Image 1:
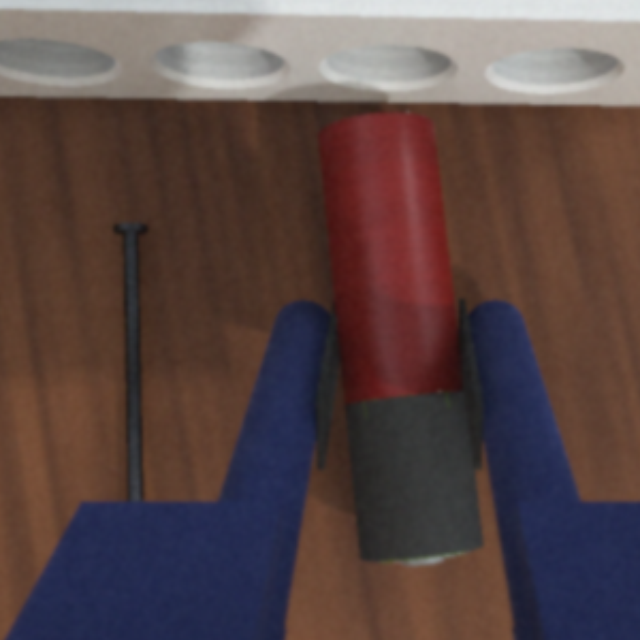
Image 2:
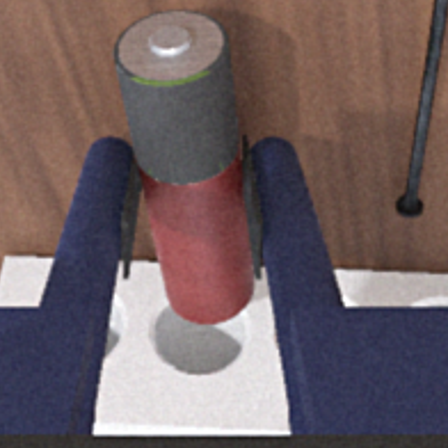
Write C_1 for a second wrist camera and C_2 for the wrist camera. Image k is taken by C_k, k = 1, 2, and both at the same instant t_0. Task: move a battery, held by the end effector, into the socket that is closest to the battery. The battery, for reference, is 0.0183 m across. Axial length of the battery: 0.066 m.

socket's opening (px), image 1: (388, 69)
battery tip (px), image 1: (375, 128)
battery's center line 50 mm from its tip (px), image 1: (410, 450)
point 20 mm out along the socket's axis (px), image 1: (388, 196)
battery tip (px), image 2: (210, 287)
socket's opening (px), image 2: (199, 329)
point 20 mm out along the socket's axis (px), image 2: (200, 270)
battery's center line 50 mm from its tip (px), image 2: (181, 112)
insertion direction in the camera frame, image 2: [0.00, 0.73, 0.68]
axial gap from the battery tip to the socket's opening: 8.0 mm
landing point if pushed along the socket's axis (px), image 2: (209, 310)
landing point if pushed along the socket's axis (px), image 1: (375, 79)

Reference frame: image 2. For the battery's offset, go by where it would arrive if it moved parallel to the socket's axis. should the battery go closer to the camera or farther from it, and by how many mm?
closer to the camera, 4.7 mm

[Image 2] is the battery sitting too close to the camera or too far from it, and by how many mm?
too far from the camera, 4.7 mm

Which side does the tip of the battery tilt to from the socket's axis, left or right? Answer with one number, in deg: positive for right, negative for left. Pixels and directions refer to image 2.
6.2

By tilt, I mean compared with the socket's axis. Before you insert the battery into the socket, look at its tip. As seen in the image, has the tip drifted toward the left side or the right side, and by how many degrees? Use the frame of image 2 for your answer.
The right side, 6.2 degrees

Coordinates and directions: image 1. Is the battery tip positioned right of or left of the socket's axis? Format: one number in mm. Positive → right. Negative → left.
-2.0
